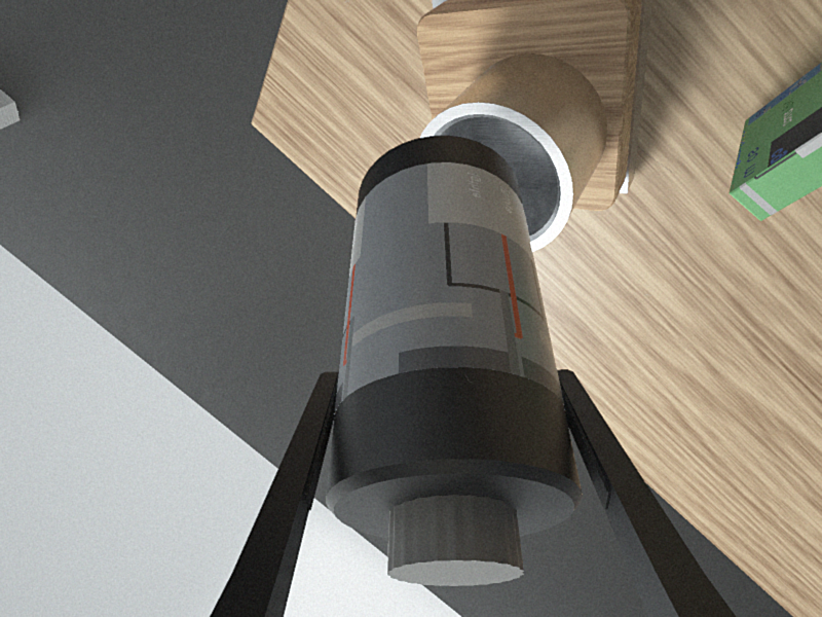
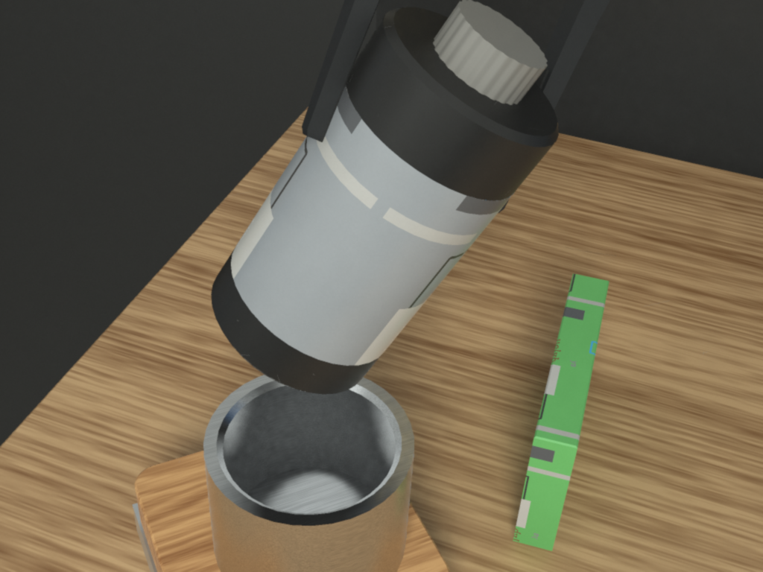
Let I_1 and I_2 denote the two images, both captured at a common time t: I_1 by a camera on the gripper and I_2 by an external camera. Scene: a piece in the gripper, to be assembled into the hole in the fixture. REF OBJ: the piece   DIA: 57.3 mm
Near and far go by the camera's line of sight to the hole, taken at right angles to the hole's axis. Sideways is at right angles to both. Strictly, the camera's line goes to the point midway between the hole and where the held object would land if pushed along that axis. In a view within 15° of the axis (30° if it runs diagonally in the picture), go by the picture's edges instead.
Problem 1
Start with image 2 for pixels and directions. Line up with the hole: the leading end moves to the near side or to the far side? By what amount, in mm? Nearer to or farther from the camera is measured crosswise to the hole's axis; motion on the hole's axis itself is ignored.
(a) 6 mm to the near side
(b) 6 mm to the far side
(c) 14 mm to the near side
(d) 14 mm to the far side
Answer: c

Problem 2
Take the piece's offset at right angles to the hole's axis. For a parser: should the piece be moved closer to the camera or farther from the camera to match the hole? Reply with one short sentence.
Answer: It should be moved closer to the camera.

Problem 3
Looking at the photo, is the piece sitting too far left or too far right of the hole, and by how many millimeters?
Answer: Too far left, 6 mm

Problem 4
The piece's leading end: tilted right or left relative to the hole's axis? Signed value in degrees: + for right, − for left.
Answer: -29
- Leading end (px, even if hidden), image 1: (438, 203)
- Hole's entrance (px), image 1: (487, 186)
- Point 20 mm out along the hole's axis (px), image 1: (467, 212)
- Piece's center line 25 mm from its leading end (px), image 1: (440, 253)
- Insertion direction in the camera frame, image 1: [0.49, -0.65, 0.58]
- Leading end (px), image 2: (289, 328)
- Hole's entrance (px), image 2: (309, 439)
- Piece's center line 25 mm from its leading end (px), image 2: (327, 275)
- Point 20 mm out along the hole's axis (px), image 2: (309, 398)
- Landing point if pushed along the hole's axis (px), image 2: (291, 409)
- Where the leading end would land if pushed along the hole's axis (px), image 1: (481, 152)

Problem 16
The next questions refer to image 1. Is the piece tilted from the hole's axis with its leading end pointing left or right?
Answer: Left

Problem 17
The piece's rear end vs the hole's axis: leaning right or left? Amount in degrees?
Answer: Right, 27°

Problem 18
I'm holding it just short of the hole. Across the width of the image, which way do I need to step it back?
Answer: To the right.

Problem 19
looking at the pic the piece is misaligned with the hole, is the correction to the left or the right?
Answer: to the right

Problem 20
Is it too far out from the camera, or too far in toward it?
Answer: Too far in toward the camera, 11 mm.
